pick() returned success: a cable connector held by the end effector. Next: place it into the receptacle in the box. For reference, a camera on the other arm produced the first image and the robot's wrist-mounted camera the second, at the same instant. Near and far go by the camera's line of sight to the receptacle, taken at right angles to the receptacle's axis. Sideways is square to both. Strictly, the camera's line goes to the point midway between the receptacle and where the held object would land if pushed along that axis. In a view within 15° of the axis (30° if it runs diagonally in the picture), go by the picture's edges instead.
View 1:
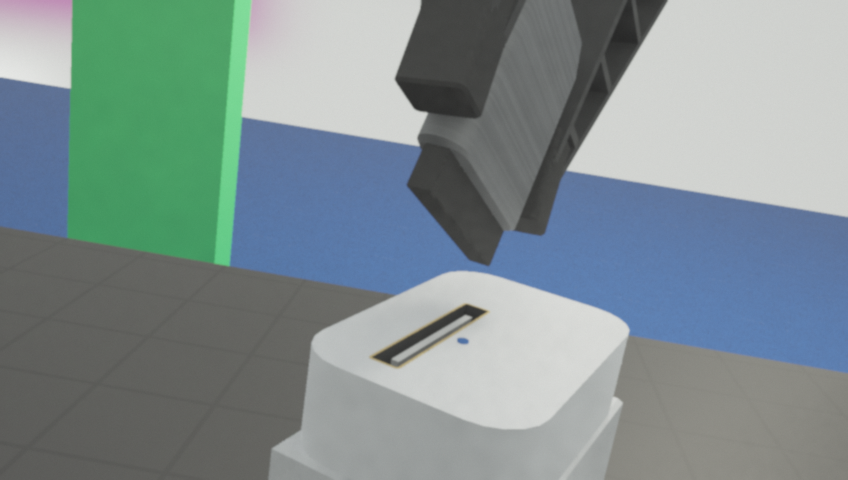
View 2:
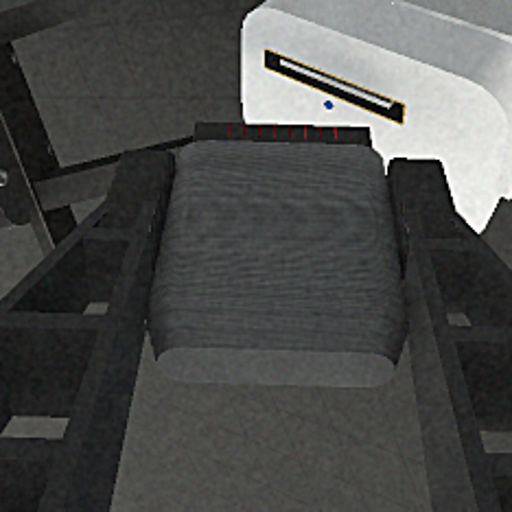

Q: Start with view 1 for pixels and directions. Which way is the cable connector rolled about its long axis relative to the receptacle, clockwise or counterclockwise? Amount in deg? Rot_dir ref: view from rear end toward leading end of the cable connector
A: 0 degrees
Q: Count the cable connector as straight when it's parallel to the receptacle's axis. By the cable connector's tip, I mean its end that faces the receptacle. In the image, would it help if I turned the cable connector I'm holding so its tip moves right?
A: Yes
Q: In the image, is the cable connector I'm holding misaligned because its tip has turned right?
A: No
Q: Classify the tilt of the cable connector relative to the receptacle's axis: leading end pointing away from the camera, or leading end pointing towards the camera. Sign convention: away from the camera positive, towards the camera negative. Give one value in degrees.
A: -30
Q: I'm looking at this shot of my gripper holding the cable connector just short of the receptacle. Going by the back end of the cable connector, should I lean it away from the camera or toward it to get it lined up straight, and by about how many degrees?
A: Toward the camera, 30°
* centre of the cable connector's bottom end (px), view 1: (451, 230)
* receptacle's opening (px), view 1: (435, 332)
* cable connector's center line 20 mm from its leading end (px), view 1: (497, 124)
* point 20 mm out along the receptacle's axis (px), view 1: (454, 219)
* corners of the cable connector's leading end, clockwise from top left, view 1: (405, 185), (431, 192), (489, 267), (468, 260)
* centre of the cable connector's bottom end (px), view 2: (282, 132)
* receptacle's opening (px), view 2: (330, 84)
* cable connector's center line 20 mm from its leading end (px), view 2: (280, 215)
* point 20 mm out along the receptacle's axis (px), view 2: (276, 138)
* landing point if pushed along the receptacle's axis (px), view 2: (330, 84)
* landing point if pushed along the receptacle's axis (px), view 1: (434, 332)
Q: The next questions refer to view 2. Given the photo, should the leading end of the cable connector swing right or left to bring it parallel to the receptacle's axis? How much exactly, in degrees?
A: 27 degrees right
